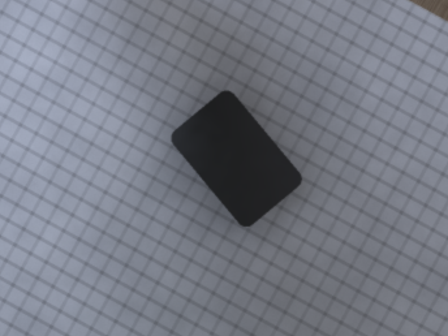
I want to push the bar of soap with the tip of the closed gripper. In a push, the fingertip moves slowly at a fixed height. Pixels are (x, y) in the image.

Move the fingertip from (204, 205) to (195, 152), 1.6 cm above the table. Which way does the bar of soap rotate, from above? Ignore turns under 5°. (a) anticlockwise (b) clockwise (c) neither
b
